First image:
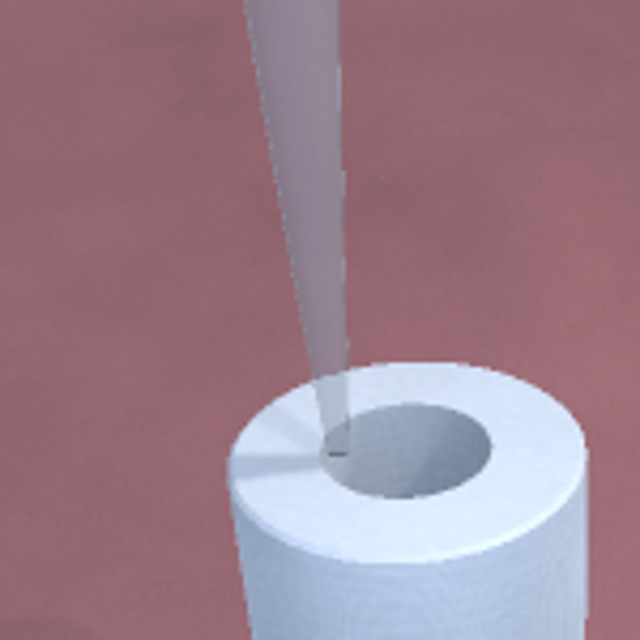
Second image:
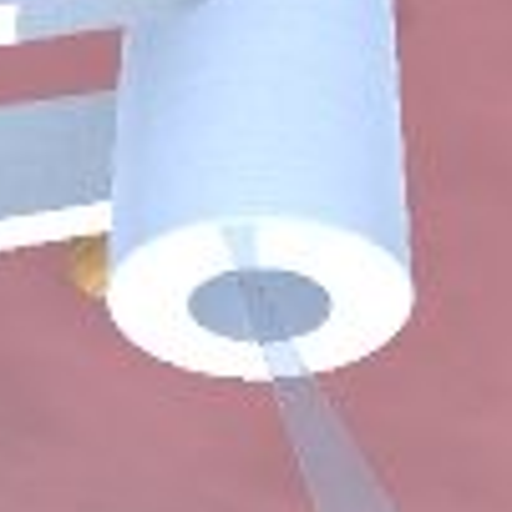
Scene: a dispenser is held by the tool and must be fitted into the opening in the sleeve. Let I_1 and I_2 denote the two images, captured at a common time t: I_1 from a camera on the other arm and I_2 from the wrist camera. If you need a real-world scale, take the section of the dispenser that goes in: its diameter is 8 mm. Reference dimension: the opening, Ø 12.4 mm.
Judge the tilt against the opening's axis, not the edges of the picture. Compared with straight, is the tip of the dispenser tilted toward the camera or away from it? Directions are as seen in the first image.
The tip is tilted 20° toward the camera.
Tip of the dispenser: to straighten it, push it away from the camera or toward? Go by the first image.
Away
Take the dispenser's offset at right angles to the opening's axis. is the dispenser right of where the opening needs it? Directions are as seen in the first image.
no
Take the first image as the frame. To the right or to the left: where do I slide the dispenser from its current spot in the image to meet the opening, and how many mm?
To the right, 4.8 mm
